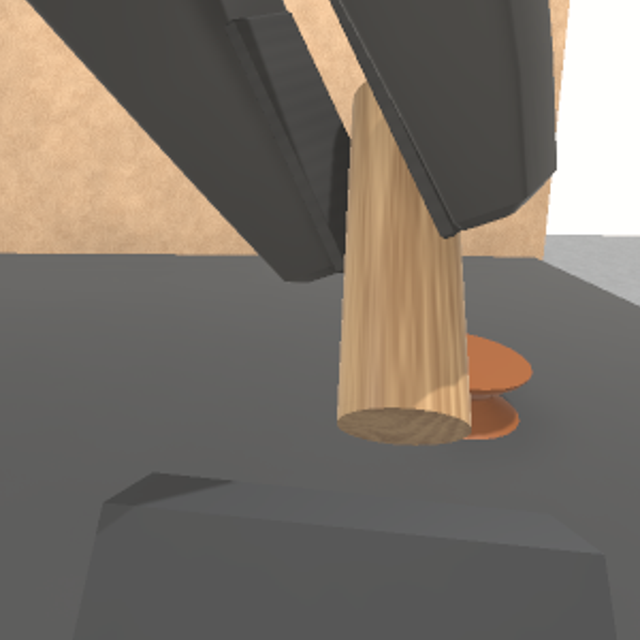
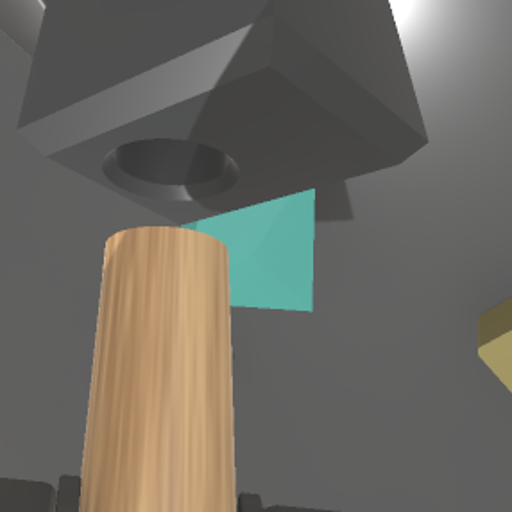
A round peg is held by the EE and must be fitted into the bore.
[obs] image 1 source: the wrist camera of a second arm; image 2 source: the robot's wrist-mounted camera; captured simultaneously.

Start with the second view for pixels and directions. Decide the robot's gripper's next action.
It's lined up and straight, so slide it straight in.
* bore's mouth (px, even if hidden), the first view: [403, 523]
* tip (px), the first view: [403, 427]
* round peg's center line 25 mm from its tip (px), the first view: [402, 177]
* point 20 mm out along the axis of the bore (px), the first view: [403, 284]
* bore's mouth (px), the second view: [170, 171]
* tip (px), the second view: [166, 250]
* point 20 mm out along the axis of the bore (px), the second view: [159, 440]
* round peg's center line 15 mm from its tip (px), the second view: [157, 479]
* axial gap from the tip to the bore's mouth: 7.1 mm
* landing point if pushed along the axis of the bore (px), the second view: [169, 171]
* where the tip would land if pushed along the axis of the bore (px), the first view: [403, 523]
